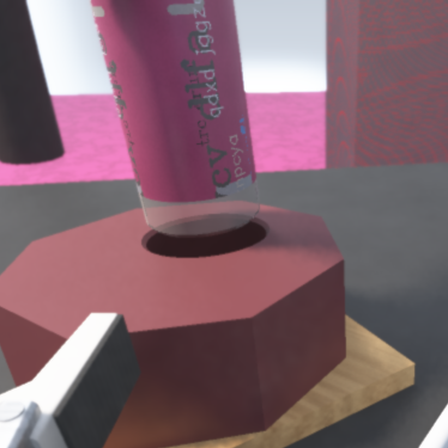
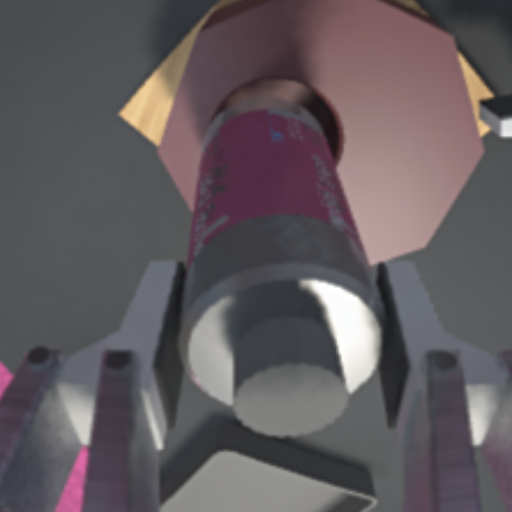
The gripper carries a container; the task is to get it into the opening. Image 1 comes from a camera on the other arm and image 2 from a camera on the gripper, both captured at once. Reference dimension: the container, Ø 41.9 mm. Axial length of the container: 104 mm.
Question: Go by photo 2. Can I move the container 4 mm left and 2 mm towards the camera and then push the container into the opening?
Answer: Not yet. That move goes the wrong way. Tilt the container's back end 4 deg left, pivoting on its leading end. Move the container 4 mm right and 2 mm towards the camera. Then slide it straight in.
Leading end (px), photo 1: (205, 216)
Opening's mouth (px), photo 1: (207, 233)
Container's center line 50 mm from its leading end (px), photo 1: (178, 75)
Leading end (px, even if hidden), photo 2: (264, 153)
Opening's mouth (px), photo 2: (276, 142)
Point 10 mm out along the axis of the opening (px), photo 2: (275, 154)
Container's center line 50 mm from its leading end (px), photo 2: (273, 236)
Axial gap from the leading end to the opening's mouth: 5 mm
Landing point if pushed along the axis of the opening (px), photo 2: (264, 146)
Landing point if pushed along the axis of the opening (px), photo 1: (207, 229)
